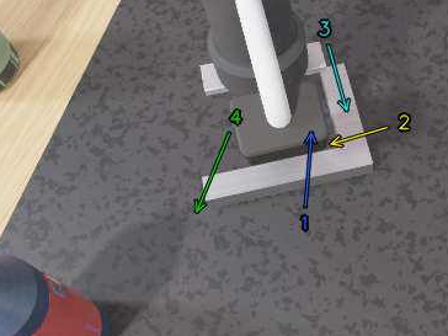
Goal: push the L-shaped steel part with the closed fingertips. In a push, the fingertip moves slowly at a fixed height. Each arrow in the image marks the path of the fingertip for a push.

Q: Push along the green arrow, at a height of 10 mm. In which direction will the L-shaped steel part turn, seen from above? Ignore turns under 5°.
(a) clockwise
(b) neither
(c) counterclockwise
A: c
